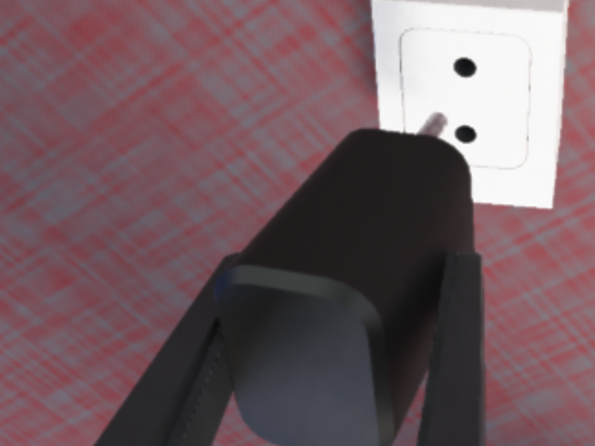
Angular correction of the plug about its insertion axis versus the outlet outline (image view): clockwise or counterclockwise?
clockwise
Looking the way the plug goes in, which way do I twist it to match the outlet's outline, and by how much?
Clockwise, 2.6°
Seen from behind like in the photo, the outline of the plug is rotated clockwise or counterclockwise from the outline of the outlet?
counterclockwise
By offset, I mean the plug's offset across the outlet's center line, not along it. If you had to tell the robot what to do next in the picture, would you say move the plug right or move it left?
I'd say move it right.
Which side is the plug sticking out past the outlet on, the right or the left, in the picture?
left
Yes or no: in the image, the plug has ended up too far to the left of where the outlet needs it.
Yes
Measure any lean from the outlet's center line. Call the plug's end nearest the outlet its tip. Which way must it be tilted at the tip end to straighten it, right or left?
left
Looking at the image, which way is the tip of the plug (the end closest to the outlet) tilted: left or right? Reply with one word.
right
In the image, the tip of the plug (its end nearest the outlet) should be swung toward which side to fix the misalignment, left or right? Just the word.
left
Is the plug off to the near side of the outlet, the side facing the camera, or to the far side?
near
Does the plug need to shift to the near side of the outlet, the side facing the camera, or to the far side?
far
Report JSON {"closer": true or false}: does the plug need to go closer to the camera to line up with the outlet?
{"closer": false}
